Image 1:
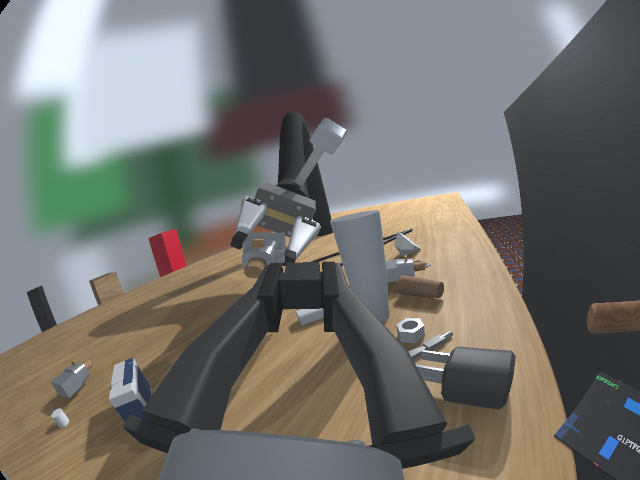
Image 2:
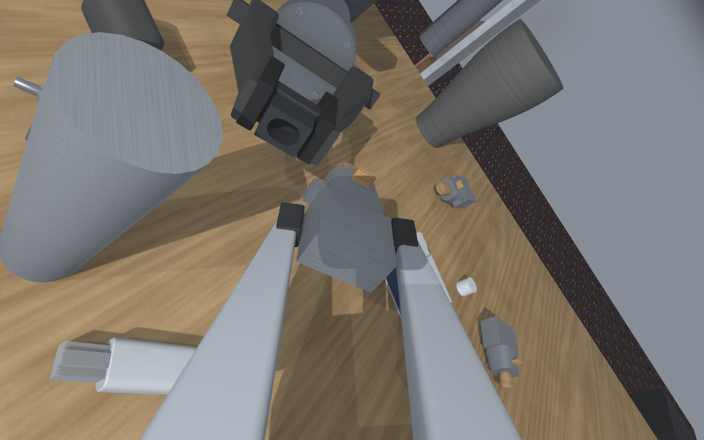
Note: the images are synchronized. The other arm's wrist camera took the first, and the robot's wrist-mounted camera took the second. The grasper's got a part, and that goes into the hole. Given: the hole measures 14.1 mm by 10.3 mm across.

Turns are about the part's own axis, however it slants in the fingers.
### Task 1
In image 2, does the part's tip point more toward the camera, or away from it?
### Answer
away
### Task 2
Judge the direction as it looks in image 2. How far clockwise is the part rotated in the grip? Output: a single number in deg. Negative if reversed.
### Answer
21
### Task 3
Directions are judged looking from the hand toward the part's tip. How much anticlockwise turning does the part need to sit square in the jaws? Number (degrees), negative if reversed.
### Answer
21
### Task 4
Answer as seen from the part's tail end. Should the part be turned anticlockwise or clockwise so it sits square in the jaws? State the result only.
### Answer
anticlockwise
